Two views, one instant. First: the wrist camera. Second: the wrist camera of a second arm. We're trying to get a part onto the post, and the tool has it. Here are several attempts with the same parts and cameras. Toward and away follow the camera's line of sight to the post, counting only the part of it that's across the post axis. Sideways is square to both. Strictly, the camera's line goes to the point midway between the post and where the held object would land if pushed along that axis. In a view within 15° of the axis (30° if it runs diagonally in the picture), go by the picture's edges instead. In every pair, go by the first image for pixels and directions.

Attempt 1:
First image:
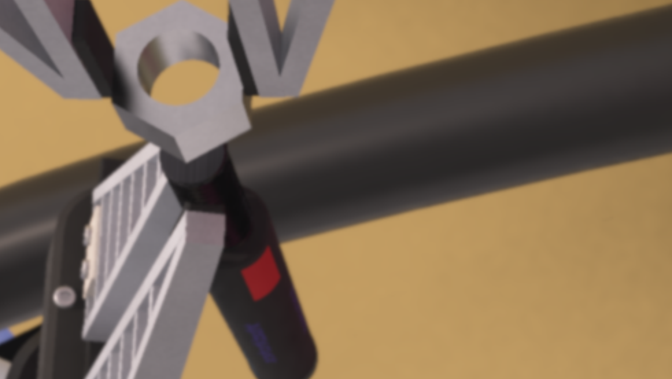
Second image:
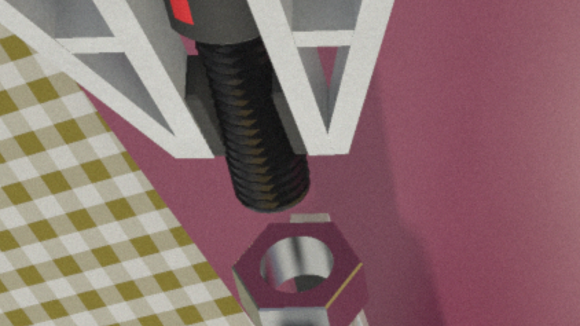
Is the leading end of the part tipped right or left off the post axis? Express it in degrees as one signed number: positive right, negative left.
0
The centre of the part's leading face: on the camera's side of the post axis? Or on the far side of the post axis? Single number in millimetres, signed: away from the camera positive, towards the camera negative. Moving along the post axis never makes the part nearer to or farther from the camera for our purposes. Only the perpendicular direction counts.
-1
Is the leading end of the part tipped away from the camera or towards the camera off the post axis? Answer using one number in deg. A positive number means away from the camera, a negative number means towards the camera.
0

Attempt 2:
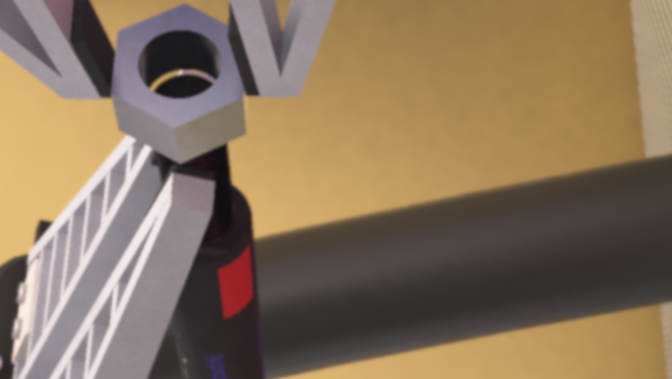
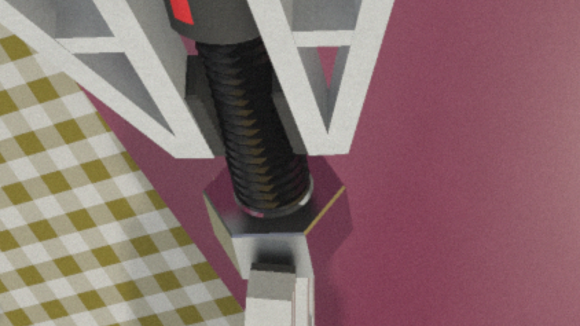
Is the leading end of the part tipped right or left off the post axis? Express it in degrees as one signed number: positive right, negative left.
0
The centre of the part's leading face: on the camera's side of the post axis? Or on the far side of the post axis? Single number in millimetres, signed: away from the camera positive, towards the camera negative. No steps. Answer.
0
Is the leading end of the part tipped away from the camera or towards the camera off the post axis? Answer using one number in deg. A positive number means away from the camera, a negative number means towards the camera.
0

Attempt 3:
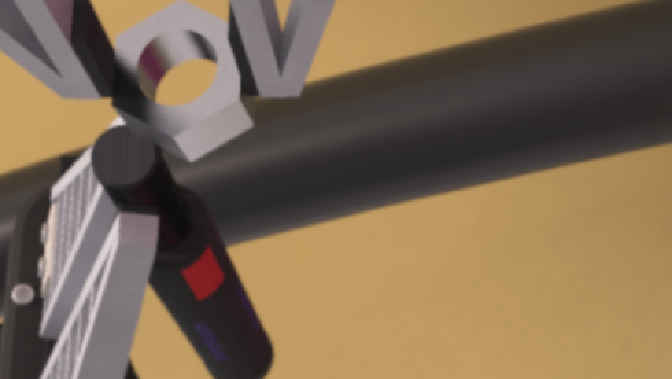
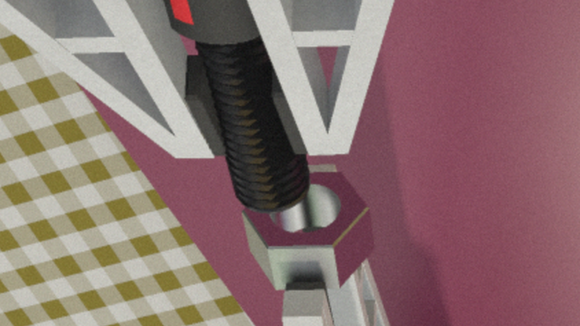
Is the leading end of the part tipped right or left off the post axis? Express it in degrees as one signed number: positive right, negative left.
5

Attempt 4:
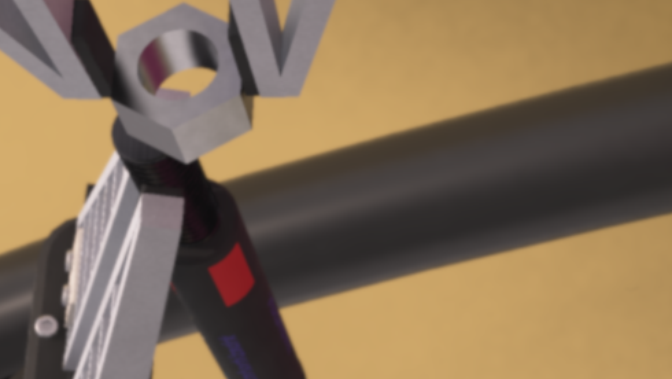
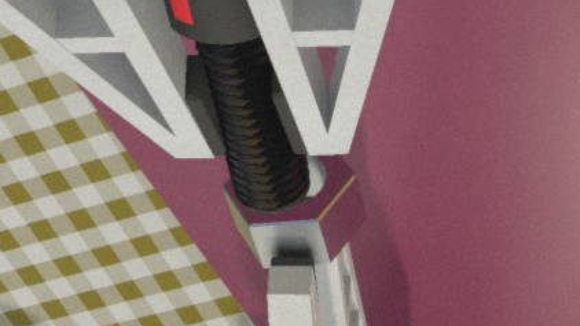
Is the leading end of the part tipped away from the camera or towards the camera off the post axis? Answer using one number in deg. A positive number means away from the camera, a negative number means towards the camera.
-4

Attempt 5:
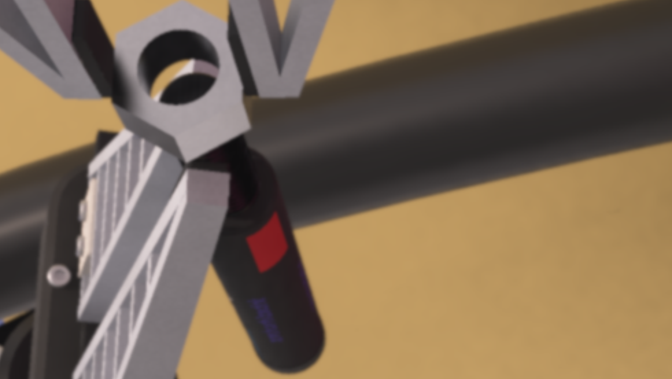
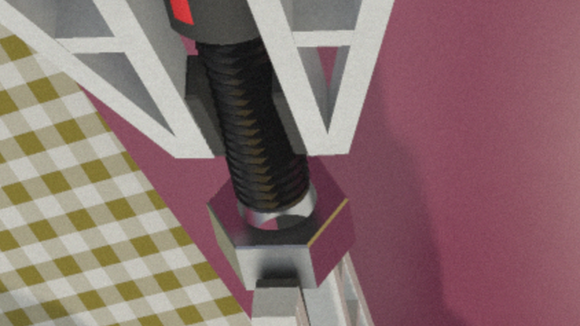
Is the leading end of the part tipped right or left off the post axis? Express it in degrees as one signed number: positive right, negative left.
0
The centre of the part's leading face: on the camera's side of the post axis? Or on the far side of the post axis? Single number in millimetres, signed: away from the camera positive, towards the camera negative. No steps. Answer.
0
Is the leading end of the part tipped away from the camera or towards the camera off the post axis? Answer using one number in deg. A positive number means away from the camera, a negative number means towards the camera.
0

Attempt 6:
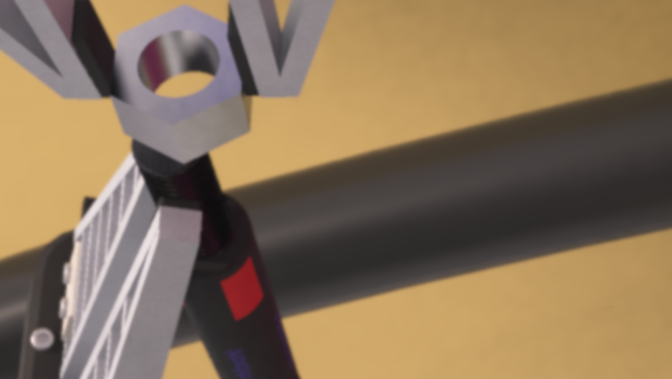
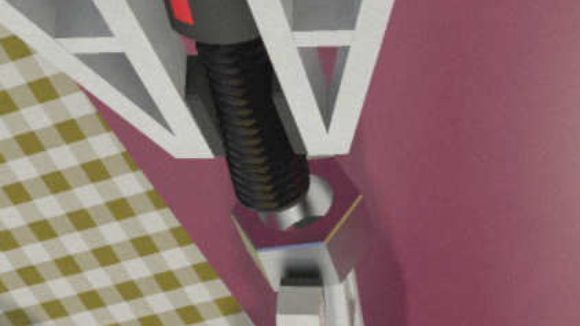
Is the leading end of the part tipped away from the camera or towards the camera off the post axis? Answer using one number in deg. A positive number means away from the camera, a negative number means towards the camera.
-7
